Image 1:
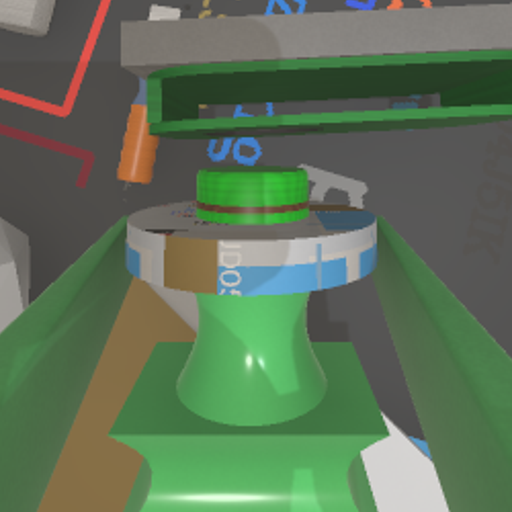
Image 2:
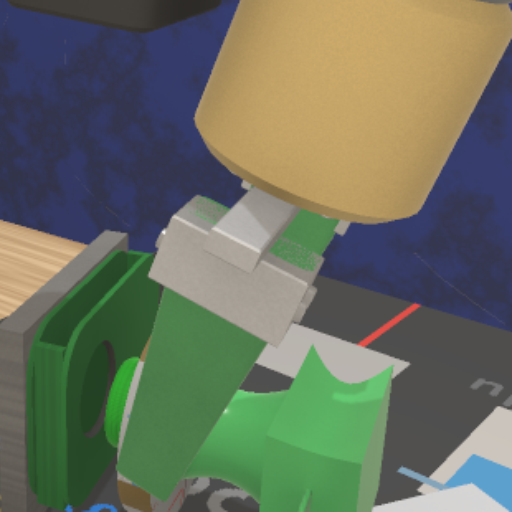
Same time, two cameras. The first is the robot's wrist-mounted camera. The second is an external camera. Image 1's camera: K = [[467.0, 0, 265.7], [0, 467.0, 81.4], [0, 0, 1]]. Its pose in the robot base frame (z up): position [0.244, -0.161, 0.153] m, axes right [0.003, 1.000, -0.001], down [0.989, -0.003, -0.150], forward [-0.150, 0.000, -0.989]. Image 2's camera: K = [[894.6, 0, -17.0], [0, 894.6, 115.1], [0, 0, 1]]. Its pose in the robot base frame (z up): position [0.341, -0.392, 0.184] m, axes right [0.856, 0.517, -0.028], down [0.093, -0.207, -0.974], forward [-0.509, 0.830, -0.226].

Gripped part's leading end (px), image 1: [252, 169]
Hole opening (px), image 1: [263, 132]
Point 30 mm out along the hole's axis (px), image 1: [269, 260]
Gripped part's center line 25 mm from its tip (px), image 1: [252, 276]
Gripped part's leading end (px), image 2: [122, 400]
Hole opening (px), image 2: [98, 388]
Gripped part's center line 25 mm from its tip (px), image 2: [203, 425]
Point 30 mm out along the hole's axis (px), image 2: [194, 412]
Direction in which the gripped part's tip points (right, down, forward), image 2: [-0.85, -0.13, 0.50]
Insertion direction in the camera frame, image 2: [-0.88, -0.08, 0.47]
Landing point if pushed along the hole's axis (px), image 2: [94, 393]
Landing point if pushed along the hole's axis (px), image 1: [251, 132]
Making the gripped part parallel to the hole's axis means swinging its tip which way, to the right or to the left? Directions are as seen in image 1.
Left
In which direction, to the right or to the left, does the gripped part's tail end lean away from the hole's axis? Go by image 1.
Left
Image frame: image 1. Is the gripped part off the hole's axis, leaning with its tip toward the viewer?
Yes
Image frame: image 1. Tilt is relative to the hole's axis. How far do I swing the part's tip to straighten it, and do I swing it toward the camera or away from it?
2°, away from the camera
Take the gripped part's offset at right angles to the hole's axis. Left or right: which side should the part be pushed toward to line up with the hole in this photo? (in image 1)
right
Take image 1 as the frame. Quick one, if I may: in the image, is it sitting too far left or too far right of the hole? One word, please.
left
